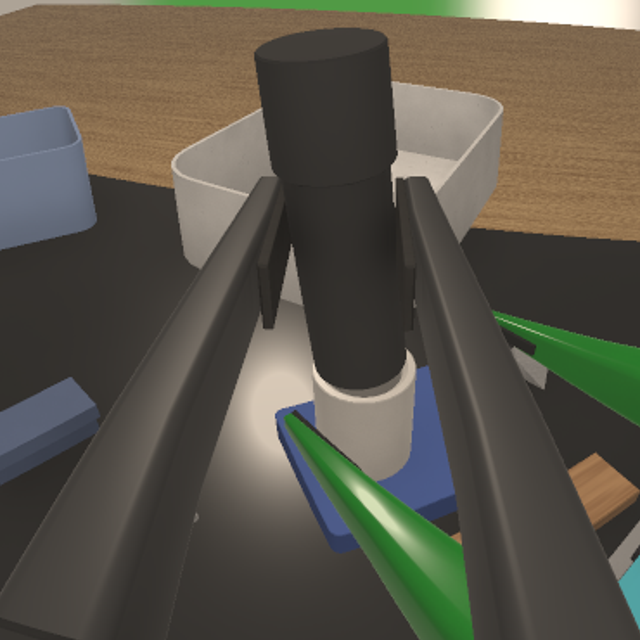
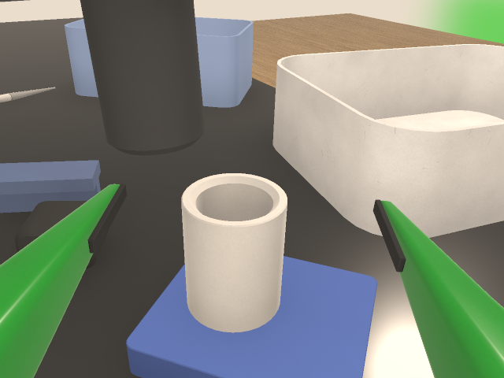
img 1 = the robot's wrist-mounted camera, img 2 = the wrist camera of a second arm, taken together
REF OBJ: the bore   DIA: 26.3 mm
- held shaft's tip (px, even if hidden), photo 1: (361, 362)
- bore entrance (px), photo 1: (364, 366)
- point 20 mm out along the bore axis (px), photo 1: (363, 322)
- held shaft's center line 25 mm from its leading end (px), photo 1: (351, 293)
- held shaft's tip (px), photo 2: (157, 140)
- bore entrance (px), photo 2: (234, 196)
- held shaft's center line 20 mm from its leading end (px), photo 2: (147, 63)
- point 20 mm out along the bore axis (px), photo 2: (235, 141)
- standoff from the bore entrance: 28.6 mm
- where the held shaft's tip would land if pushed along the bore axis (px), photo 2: (164, 229)
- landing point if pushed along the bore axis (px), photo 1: (361, 428)
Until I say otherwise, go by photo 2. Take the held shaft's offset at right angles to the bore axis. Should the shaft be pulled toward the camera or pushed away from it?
pushed
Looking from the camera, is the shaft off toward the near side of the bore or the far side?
Near side
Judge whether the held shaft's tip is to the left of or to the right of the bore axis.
left
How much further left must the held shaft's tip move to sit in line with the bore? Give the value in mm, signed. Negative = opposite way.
-22.2
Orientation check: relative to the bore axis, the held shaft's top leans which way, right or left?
left
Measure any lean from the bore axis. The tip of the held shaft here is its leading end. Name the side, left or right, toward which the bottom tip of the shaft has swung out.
right
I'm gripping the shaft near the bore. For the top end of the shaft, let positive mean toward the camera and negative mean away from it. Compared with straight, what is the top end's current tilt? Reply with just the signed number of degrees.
-4.0
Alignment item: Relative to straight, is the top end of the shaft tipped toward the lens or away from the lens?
The top end is tipped 4.0° away from the lens.
